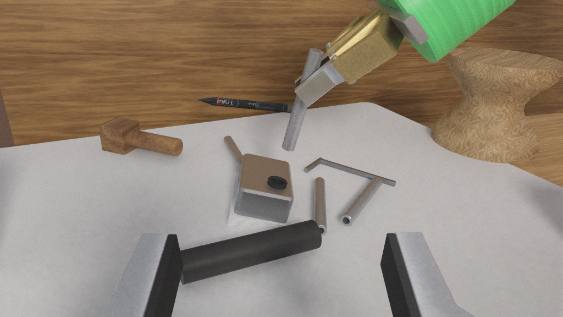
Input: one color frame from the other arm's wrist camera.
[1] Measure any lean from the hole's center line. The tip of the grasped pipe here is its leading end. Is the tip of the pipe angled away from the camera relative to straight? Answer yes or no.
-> yes
